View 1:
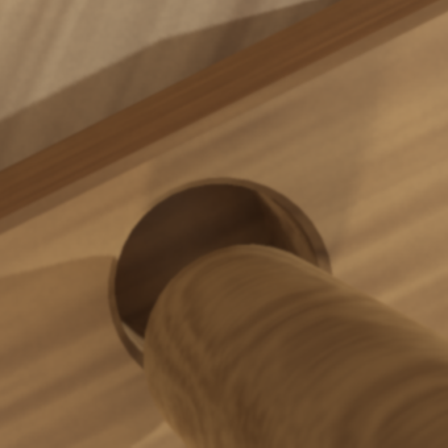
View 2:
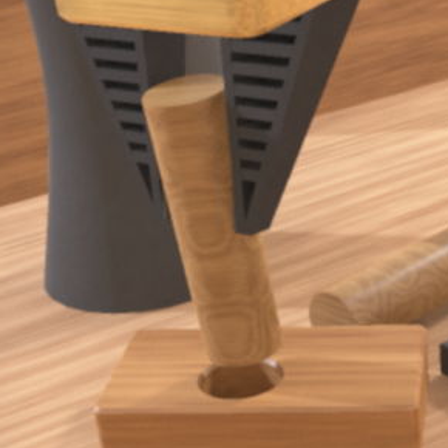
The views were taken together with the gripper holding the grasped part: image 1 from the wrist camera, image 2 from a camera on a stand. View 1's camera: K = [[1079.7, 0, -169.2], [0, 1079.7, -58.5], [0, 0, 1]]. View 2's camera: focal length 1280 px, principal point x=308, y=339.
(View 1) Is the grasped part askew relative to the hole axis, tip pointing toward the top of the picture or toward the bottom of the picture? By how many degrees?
5° down
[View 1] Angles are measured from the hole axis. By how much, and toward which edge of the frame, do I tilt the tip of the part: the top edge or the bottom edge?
5° toward the top edge
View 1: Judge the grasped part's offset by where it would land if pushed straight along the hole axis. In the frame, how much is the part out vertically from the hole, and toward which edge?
4.0 mm, toward the bottom edge
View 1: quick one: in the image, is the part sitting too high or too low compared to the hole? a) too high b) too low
b
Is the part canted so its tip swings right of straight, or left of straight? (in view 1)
Left
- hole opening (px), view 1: x=220, y=288
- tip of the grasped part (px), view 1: x=249, y=353
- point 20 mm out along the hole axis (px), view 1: x=292, y=362
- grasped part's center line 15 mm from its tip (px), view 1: x=317, y=407
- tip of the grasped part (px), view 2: x=244, y=345
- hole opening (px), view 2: x=240, y=377
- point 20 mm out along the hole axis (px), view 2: x=232, y=319
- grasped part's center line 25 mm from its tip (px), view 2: x=228, y=274
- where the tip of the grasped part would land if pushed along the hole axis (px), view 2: x=248, y=371
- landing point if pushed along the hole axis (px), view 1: x=220, y=321
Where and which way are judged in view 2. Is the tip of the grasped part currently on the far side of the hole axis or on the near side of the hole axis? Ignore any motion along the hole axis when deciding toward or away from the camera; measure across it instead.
far side
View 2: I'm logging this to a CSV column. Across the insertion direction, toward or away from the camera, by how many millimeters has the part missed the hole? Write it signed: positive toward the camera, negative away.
-3.0
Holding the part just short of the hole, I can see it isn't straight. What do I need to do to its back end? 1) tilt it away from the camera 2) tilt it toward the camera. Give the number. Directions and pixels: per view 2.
1
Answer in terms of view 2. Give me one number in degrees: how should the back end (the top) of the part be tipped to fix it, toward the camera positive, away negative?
-2°
